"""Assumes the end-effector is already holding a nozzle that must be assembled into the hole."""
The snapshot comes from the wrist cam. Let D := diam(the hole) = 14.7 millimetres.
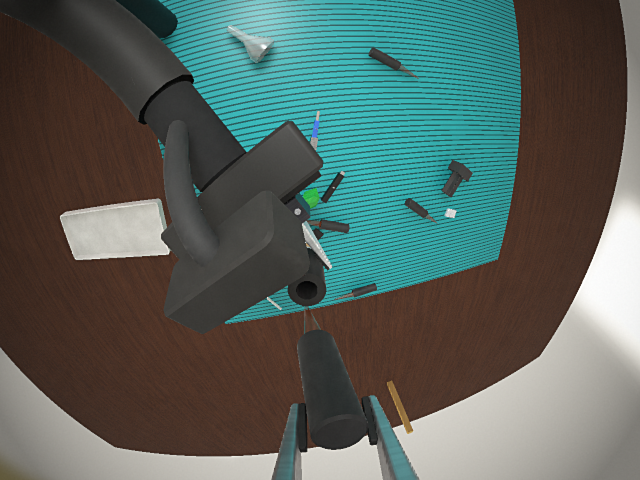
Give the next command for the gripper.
Swing the nozzle's tail end 6° left and 11° away from the camera, pivoting on its tip. Move the nozzle 2.7 mm away from the camera. Then slide it straight in.
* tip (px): (306, 307)
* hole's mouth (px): (307, 290)
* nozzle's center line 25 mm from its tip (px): (311, 327)
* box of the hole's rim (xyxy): [296, 281, 317, 299]
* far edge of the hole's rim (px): (307, 299)
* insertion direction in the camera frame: [-0.05, -0.35, 0.93]
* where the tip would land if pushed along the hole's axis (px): (306, 286)
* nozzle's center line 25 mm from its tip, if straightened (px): (306, 335)
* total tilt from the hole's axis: 12°
